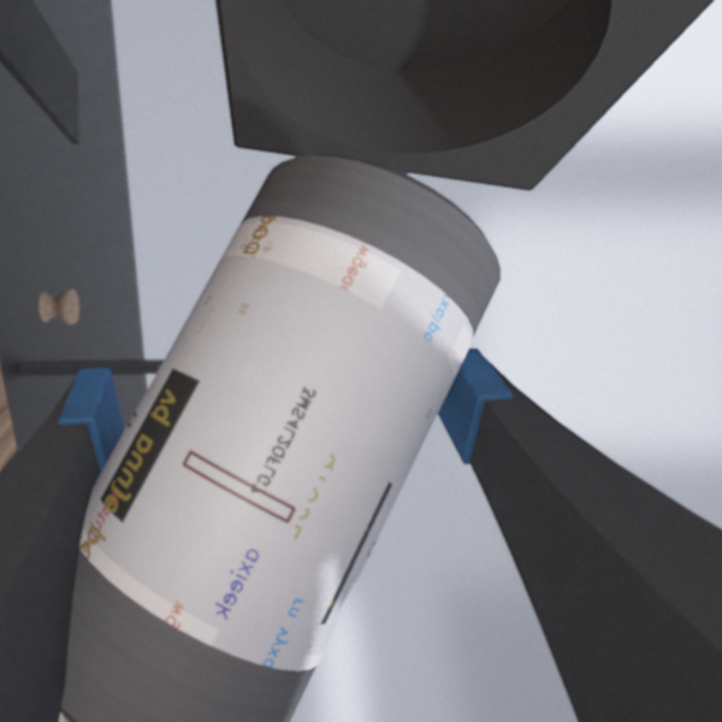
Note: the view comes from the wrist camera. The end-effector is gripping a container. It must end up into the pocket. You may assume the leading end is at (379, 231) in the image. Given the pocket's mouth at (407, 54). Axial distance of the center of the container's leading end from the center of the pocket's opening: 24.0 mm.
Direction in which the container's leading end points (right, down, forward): [0.47, -0.88, 0.13]

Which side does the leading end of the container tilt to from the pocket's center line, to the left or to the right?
Right

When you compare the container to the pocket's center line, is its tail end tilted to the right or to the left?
Left

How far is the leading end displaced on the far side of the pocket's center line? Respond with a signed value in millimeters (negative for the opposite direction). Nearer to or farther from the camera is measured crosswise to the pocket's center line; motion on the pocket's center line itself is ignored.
21.6

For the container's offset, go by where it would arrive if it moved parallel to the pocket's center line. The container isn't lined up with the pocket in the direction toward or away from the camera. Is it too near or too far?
Too far
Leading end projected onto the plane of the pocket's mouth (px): (394, 129)
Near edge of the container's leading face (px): (389, 167)
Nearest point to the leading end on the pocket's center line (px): (389, 177)
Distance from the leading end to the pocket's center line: 21.6 mm
